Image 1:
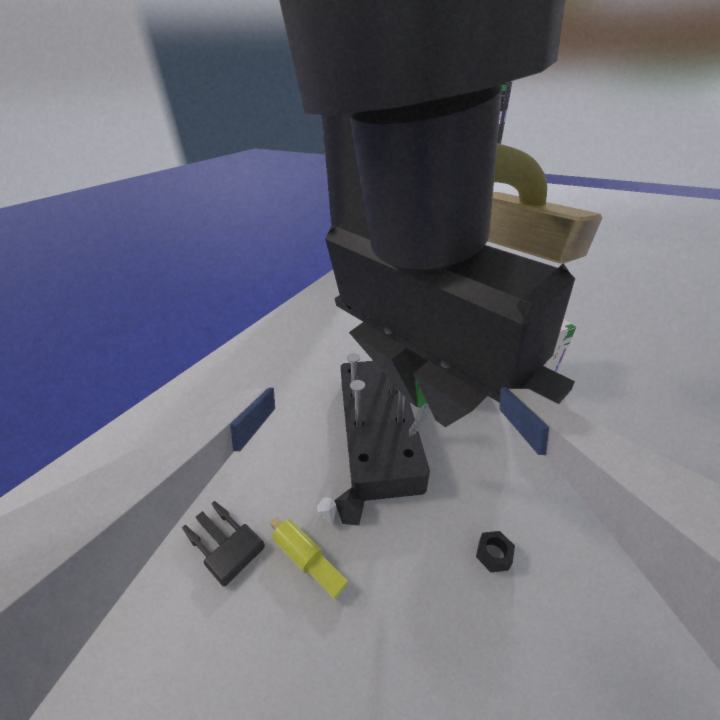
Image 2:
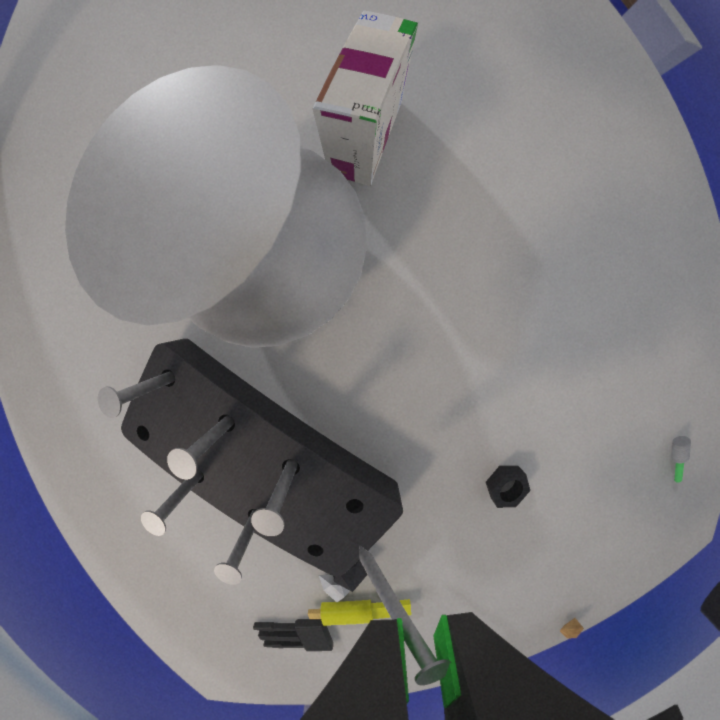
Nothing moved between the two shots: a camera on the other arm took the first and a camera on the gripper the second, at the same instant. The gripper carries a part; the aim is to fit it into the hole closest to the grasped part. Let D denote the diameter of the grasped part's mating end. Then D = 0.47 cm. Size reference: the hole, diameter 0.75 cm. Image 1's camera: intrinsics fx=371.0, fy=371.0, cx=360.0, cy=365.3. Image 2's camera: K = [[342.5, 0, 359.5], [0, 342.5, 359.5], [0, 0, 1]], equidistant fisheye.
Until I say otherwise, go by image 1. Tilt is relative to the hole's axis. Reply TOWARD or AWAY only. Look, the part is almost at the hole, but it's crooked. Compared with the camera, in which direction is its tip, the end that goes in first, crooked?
AWAY

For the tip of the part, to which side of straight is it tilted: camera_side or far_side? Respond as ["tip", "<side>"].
["tip", "far_side"]

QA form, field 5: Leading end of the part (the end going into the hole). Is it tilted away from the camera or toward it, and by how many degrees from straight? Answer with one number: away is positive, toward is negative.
10°

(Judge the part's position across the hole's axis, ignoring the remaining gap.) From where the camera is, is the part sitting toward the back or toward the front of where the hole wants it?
front

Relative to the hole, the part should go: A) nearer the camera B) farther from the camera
B

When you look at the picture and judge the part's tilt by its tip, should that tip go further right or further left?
The tip should go further right.

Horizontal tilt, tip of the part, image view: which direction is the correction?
Right
